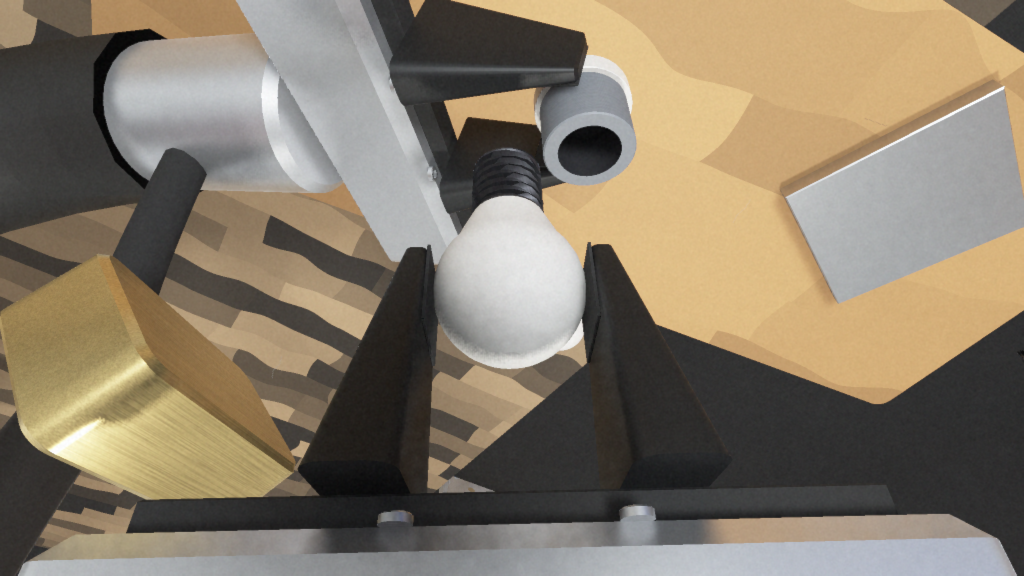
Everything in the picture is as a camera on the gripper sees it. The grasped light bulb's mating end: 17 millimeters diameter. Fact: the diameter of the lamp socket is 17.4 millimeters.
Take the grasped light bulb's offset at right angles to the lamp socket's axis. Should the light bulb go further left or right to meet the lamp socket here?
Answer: right

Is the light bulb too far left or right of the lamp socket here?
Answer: left

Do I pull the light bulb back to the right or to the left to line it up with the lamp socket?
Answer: right

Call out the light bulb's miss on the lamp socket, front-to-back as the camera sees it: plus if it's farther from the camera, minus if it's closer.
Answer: -9.2 mm
